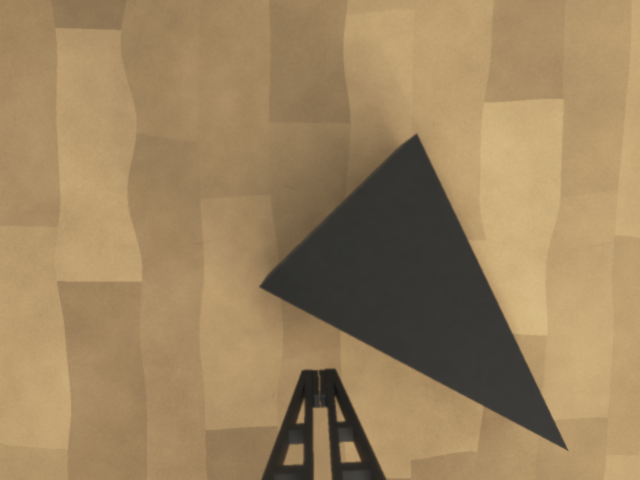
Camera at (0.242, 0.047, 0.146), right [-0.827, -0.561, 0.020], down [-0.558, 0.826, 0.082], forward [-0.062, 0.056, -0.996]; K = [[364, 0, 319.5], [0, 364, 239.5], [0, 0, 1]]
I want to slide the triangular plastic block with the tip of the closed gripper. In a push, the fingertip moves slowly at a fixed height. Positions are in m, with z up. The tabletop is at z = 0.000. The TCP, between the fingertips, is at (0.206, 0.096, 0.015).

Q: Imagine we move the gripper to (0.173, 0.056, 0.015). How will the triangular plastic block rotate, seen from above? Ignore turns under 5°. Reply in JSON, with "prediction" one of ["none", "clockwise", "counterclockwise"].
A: {"prediction": "counterclockwise"}
